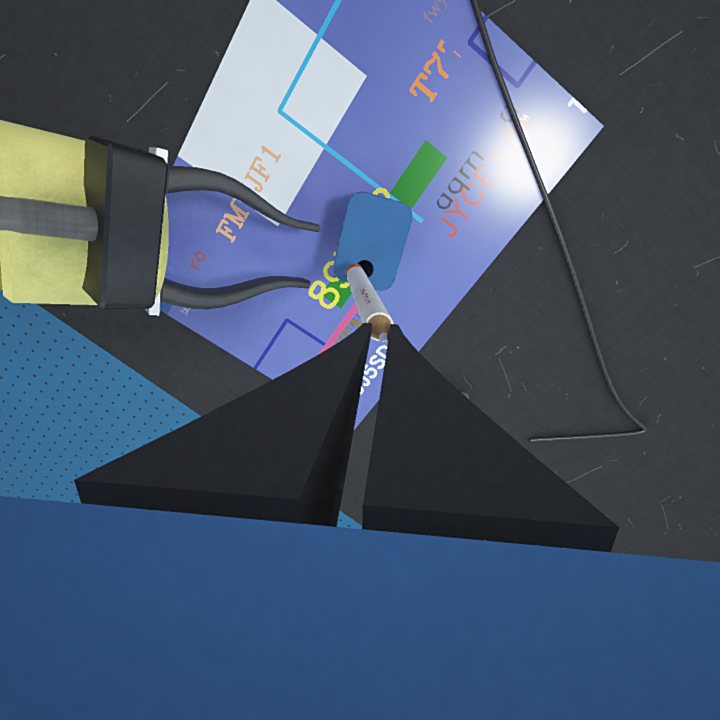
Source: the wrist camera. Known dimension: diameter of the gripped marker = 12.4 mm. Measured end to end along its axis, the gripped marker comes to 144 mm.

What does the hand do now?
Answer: Tilt the gripped marker's back end 7 deg left, pivoting on its leading end. Shift the gripped marker 7 mm right. Then slide it straight in.
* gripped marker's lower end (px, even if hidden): x=354, y=271
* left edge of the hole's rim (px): x=355, y=269
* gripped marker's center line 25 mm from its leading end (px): x=357, y=278
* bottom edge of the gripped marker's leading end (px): x=354, y=279
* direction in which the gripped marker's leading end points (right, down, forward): [-0.10, -0.38, 0.92]

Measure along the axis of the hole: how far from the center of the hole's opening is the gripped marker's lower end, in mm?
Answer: Hard to tell when looking along the axis: about 0 to 32 mm. A side view would settle it.
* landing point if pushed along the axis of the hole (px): x=354, y=269
